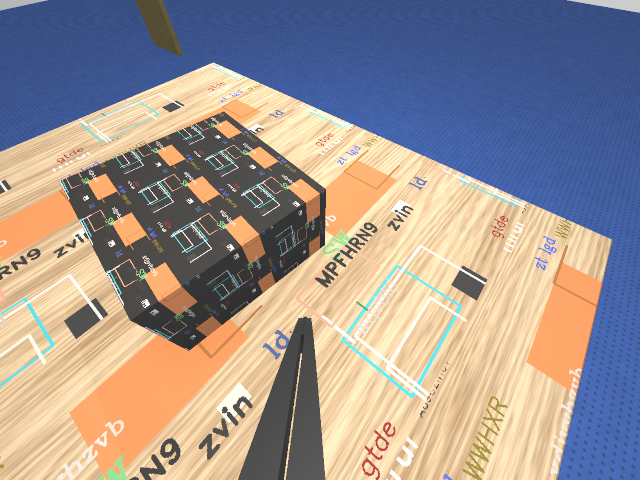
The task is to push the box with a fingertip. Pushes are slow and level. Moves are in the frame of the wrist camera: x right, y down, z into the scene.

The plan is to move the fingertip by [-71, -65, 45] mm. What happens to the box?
It slides along with almost no turn.

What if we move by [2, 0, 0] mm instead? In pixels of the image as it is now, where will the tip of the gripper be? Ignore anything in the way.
[309, 325]

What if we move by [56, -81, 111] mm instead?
[365, 211]

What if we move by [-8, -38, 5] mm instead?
[292, 261]

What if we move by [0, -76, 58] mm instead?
[309, 210]

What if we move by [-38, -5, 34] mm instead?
[255, 303]

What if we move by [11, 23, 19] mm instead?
[322, 349]

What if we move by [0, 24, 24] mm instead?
[307, 348]
